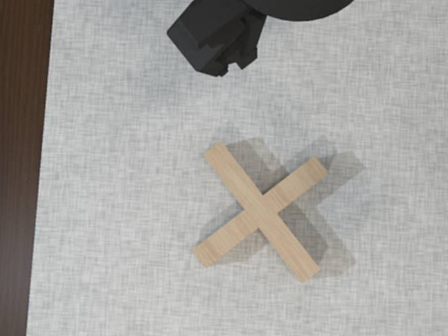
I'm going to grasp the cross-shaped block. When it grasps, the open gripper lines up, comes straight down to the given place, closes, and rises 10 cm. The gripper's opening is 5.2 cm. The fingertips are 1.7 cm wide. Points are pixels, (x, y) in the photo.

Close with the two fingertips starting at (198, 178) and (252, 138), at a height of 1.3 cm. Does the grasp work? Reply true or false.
true
